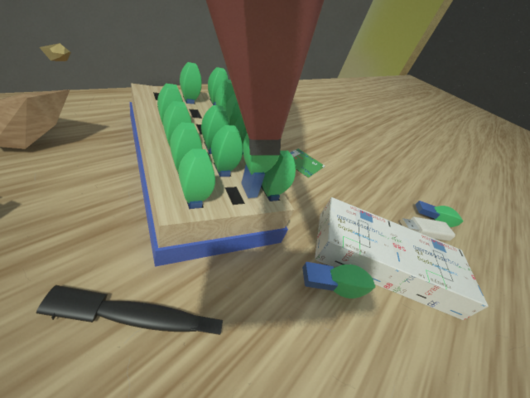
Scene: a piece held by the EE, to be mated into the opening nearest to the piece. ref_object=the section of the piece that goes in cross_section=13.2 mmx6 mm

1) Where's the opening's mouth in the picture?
(234, 195)
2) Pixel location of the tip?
(248, 190)
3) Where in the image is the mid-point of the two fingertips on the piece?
(264, 140)
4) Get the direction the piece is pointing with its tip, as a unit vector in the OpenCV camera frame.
[-0.25, 0.70, 0.67]
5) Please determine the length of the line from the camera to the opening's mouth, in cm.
15.2 cm
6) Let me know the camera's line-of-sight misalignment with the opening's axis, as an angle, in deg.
49 degrees
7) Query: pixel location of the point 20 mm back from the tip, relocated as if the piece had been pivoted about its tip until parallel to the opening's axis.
(257, 164)
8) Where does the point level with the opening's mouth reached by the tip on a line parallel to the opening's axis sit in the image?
(248, 192)
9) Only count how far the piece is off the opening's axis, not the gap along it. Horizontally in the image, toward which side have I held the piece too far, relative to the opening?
The right.
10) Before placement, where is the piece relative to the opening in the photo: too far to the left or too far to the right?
It's too far to the right.
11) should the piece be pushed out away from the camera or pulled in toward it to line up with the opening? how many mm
pulled in toward the camera, 6.8 mm
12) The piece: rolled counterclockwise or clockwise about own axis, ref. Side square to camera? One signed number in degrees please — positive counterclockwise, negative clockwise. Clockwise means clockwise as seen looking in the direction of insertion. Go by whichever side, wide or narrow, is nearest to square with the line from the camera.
+30
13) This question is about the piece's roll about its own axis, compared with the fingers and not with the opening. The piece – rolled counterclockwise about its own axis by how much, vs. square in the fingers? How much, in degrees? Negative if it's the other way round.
+22
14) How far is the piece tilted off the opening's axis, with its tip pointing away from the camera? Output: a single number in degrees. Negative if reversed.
+3
